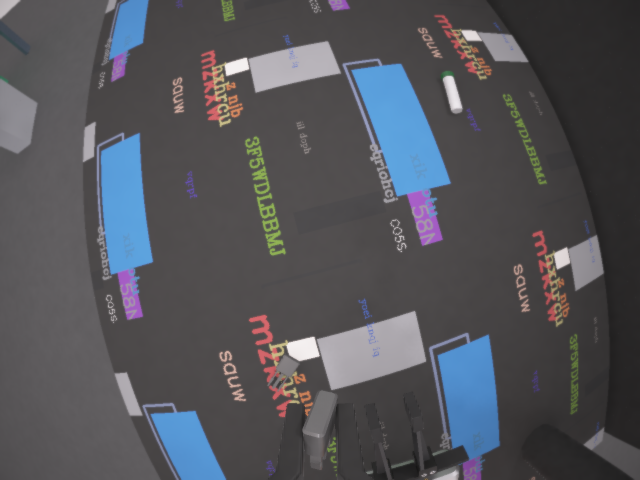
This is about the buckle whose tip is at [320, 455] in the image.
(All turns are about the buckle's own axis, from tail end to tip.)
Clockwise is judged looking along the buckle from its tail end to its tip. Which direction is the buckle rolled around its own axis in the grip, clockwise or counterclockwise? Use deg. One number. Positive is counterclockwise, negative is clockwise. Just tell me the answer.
-17
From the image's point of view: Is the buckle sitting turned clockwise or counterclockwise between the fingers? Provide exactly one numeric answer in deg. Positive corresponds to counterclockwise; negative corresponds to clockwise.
-17
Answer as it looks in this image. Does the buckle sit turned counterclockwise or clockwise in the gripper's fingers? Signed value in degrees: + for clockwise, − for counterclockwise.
17
